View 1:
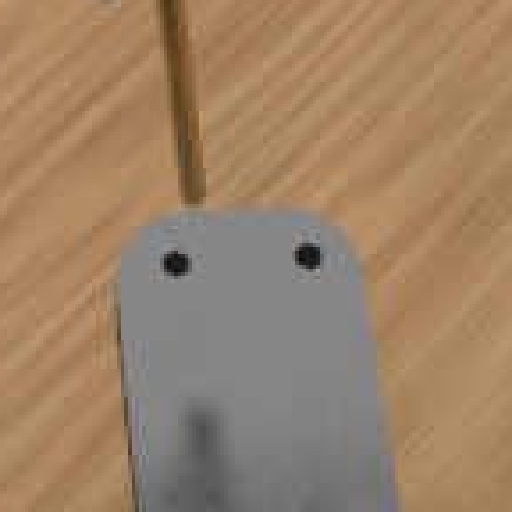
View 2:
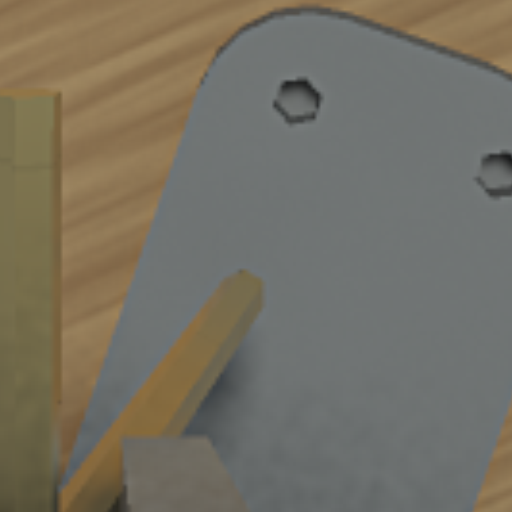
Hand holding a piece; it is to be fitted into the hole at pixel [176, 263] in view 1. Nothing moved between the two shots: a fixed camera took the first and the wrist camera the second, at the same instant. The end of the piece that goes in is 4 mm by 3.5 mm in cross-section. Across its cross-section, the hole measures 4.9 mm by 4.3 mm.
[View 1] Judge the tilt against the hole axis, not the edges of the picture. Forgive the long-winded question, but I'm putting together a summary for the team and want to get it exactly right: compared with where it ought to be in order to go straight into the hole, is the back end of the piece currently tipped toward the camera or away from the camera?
Toward
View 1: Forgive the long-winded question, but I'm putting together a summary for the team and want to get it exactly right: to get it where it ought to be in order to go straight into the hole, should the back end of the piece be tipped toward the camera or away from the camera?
Away
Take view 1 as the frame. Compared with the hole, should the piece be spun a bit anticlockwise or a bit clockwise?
clockwise
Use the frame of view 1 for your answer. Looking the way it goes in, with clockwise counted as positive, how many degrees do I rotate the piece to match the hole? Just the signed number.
+19
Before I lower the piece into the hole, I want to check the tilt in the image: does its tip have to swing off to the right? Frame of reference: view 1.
No
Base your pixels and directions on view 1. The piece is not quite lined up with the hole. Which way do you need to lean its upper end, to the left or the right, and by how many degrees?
To the right, 6°
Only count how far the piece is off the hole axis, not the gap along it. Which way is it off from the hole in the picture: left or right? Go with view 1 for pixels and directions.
Right
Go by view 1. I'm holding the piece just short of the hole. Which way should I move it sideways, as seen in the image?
Left.
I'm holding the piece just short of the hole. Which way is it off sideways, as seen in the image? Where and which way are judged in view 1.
Right.
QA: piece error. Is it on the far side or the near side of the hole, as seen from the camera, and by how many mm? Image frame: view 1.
Near side, 11.0 mm
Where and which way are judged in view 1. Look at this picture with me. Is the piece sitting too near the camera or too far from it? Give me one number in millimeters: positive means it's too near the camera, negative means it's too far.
+11.0 mm
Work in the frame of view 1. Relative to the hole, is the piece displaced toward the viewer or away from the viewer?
Toward the viewer
